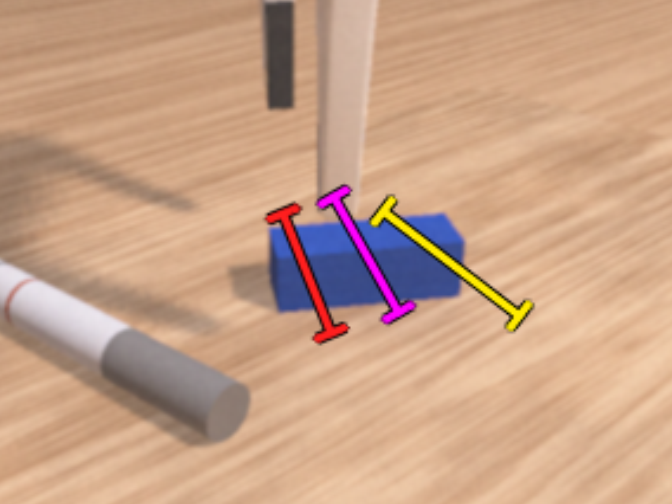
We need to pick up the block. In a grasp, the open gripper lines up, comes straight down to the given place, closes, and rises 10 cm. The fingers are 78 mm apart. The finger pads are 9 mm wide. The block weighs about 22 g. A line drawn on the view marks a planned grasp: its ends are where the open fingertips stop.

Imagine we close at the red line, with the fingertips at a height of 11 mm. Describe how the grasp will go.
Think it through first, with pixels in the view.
Open fingertips: [283, 213] and [331, 333]
Way in: clear.
The fingers overlap it by 8 mm from their tips.
Width at the pads: 20 mm
Once gripped, the pads press on it head-on.
Weight: about 22 g
Center of mass: [363, 262], 20 mm horizontally from the middle of where it's gripped
The pads can hold that.
Answer: It's held firmly, and lifts cleanly.
